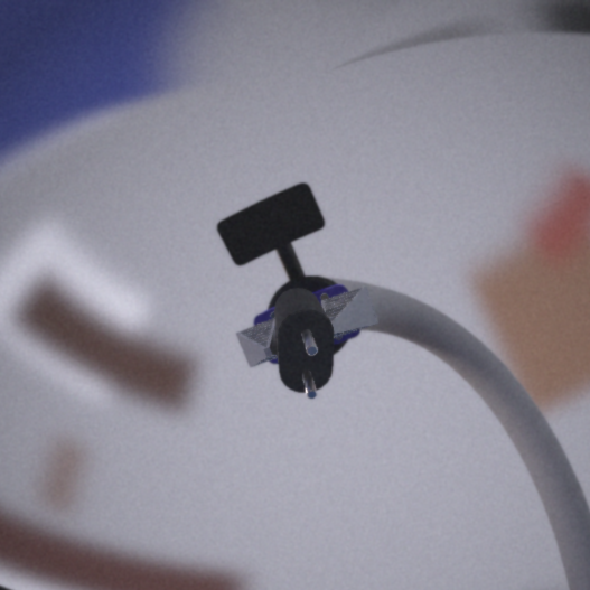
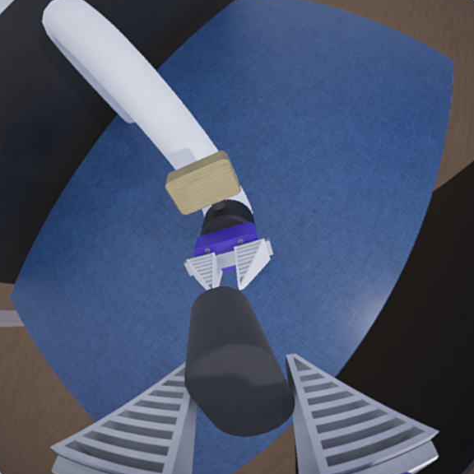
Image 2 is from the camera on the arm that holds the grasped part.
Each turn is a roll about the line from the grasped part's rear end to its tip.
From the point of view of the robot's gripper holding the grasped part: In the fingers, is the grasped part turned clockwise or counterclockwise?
counterclockwise
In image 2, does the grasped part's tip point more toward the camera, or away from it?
away
